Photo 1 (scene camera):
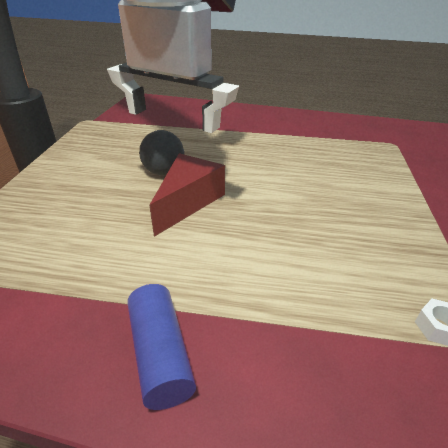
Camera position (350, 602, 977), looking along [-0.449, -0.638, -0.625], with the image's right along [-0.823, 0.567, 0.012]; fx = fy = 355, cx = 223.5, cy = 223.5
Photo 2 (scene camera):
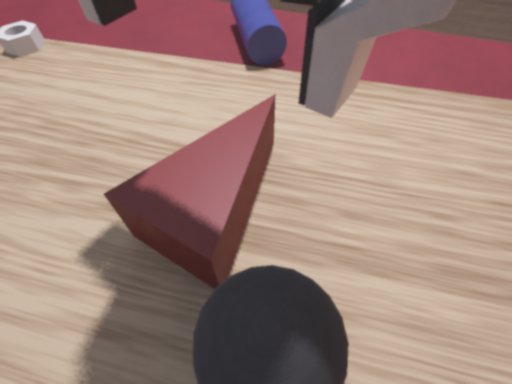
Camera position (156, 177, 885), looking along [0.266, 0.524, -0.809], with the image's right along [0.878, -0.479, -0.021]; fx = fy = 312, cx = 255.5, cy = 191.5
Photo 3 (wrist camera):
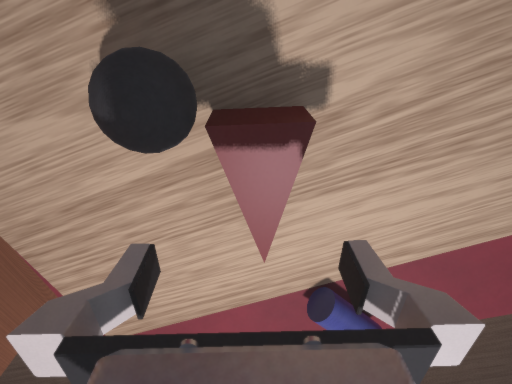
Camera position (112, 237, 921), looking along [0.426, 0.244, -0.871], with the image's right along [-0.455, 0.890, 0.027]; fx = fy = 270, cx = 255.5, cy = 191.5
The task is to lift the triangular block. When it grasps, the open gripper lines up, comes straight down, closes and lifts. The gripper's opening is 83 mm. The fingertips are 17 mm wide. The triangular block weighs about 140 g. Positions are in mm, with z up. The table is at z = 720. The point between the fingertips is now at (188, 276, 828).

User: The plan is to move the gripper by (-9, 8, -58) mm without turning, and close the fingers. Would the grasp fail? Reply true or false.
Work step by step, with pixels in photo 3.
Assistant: Open fingertips: (200, 187) and (330, 186)
Their height above the table: 50 mm
Way in: clear.
Between the pads: nothing. They close 6 mm short of it.
Answer: true

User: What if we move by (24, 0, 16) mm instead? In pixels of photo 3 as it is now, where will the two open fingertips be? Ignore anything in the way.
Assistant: (130, 320) and (320, 316)

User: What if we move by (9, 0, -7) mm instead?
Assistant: (156, 260) and (325, 257)

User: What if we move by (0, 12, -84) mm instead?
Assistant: (207, 182) and (320, 181)

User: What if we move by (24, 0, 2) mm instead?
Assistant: (142, 294) and (313, 290)
